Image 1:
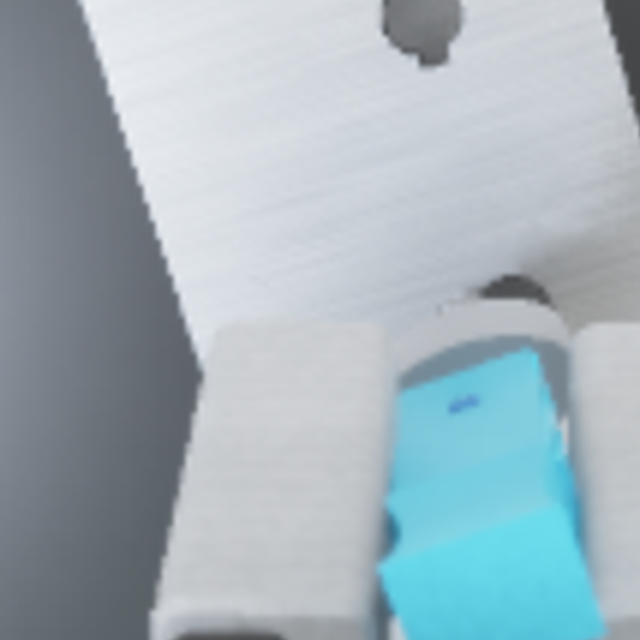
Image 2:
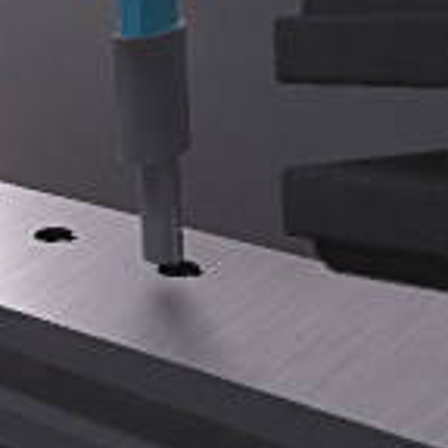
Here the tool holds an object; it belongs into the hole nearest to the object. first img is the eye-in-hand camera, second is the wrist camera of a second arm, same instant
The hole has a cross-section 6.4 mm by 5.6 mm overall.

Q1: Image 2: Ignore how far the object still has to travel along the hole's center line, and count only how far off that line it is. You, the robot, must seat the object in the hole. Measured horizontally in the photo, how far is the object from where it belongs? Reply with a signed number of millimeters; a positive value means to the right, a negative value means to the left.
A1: -2.3 mm
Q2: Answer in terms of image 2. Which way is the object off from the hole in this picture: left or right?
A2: left
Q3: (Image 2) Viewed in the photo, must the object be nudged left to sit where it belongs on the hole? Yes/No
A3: No
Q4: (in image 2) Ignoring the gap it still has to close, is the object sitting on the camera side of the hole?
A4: Yes
